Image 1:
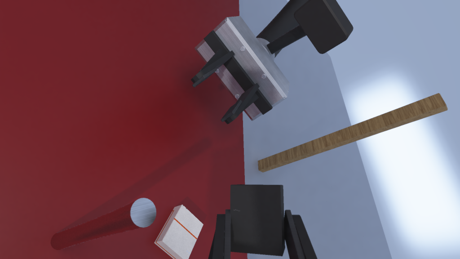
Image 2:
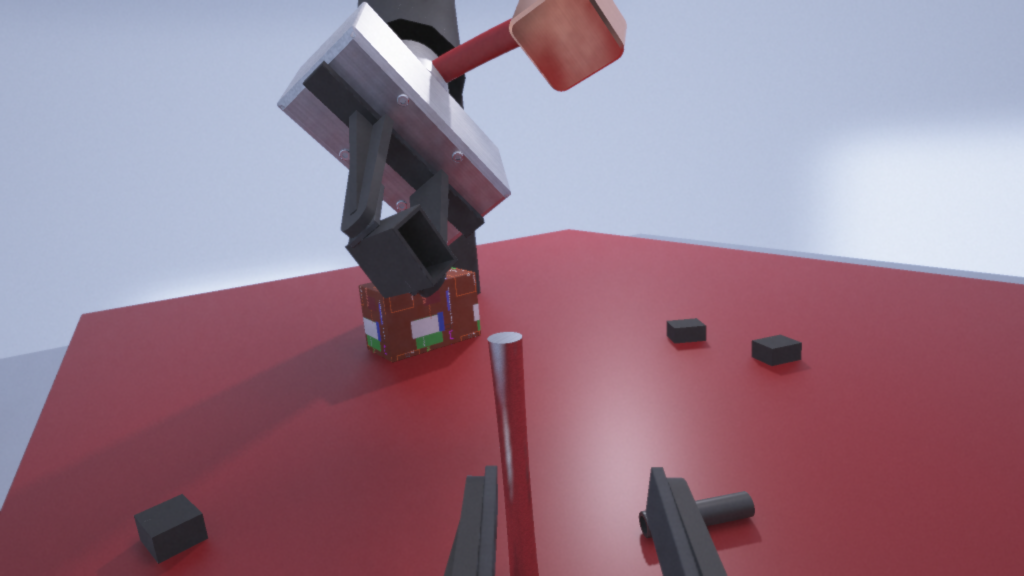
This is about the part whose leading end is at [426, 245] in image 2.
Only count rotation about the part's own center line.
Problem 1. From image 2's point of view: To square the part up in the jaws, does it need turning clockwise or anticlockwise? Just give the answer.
Anticlockwise
